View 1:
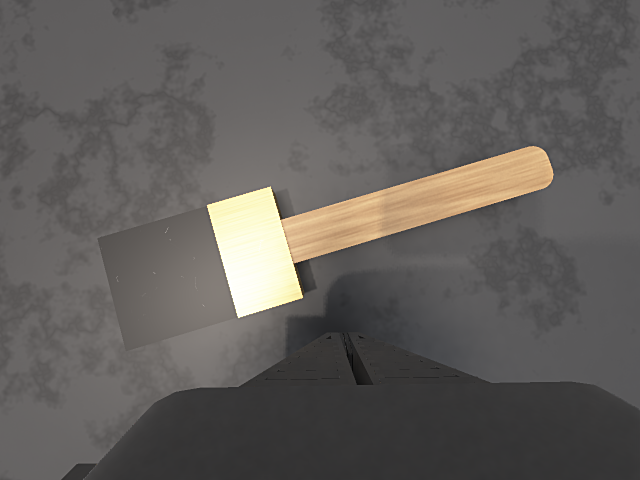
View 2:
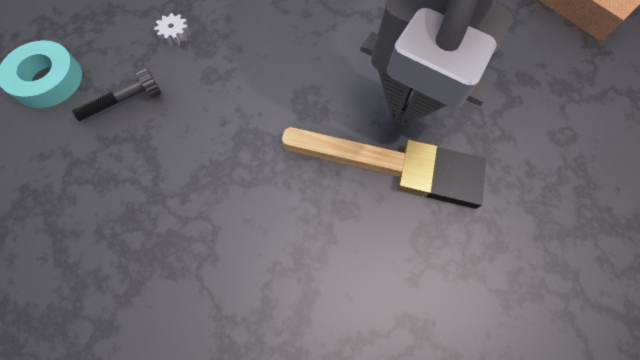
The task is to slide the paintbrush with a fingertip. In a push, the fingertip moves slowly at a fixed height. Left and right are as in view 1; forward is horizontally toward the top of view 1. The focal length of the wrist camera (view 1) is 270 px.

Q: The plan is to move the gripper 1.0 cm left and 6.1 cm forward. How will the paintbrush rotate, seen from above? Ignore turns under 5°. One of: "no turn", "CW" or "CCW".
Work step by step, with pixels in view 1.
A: The push goes from [342, 346] to [317, 201].
In view 1, it goes mostly up.
The center of mass is at [292, 241].
The push's line passes right of the center of mass.
Pushing up, right of the center of mass, turns it counterclockwise.
Answer: CCW

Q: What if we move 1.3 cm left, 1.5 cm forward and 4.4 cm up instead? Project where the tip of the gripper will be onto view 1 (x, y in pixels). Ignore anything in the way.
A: [308, 344]

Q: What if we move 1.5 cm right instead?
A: [379, 346]

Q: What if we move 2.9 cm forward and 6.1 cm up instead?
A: [371, 297]

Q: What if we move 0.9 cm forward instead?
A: [342, 324]

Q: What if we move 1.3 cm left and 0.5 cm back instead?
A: [310, 360]

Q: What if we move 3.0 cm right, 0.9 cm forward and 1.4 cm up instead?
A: [428, 332]
